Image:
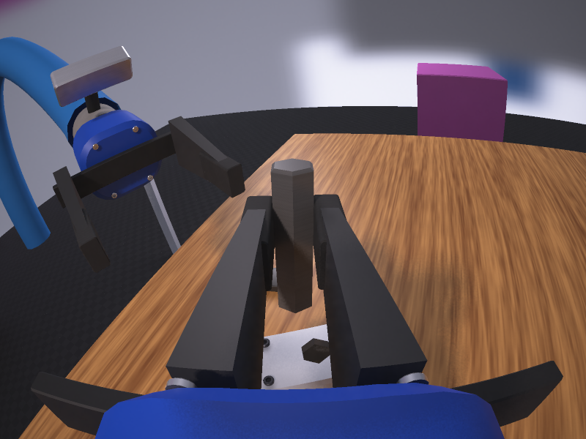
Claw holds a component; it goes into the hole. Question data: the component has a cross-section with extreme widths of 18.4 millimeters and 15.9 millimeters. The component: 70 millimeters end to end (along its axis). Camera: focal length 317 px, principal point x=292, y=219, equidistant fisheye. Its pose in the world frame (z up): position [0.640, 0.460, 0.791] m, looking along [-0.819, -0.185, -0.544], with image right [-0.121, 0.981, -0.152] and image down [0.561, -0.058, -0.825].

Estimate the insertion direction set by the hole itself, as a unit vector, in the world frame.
[0.00, 0.00, -1.00]
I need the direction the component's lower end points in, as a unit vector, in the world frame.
[0.10, -0.12, -0.99]
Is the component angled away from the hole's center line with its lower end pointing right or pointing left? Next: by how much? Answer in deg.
Left, 8°
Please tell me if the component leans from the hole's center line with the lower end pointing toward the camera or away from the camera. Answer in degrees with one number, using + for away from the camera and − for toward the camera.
-4
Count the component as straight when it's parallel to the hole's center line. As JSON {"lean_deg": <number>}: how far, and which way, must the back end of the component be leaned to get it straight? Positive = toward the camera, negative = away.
{"lean_deg": 4}
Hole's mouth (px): x=316, y=350
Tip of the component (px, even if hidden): x=295, y=301
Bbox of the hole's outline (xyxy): [301, 338, 331, 363]
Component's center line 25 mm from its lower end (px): x=294, y=261
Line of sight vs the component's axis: 46°
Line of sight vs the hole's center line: 33°
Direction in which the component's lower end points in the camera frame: [0.02, 0.88, 0.48]
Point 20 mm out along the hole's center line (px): x=312, y=331
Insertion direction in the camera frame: [0.15, 0.83, 0.54]
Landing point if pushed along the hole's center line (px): x=306, y=350
